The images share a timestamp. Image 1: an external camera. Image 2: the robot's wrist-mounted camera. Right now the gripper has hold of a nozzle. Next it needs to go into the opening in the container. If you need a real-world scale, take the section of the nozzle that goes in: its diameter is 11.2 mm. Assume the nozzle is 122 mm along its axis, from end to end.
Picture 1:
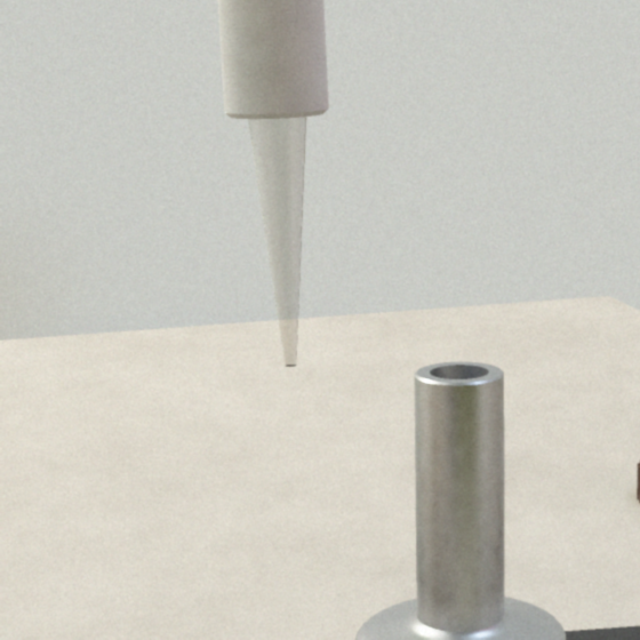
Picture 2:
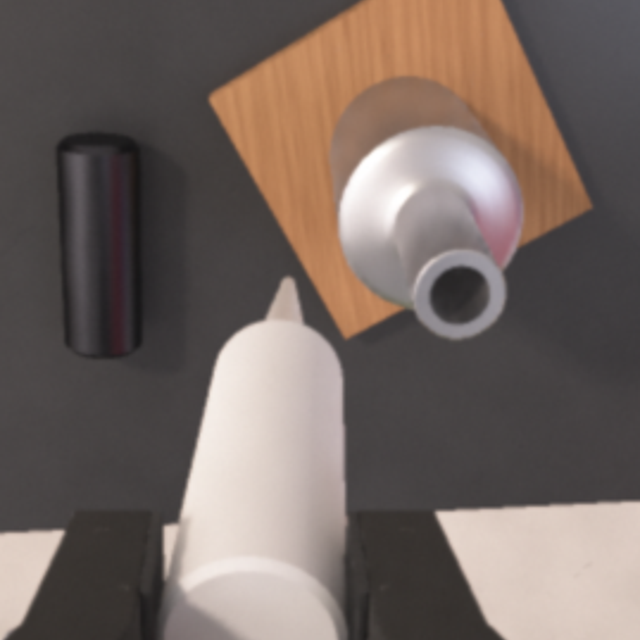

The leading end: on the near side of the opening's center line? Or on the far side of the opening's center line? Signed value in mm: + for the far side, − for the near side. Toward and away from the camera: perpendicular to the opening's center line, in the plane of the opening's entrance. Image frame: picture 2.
-10.2
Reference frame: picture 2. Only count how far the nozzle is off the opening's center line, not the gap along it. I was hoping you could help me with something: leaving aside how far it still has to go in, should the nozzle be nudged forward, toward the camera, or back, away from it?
back
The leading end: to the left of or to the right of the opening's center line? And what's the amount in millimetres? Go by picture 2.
31.3 mm left
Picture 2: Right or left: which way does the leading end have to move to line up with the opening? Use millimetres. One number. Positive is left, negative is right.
-31.3
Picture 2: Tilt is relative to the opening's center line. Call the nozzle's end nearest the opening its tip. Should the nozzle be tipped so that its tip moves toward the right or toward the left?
Its tip should move toward the left.
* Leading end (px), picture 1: (290, 365)
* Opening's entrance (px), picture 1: (459, 371)
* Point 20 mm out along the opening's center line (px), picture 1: (458, 271)
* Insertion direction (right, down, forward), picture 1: [0.00, 0.99, 0.15]
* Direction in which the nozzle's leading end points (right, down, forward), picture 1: [0.03, 0.99, 0.15]
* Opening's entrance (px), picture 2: (459, 295)
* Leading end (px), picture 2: (288, 283)
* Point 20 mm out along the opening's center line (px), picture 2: (473, 330)
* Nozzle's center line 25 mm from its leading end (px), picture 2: (283, 327)
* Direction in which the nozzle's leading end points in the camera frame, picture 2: [0.06, -0.48, 0.87]
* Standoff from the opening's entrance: 1.4 mm
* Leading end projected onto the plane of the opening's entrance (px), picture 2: (288, 281)
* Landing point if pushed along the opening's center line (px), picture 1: (290, 372)
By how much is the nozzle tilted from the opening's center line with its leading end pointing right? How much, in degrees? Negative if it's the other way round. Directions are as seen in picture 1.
2
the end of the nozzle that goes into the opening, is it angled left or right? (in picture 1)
right
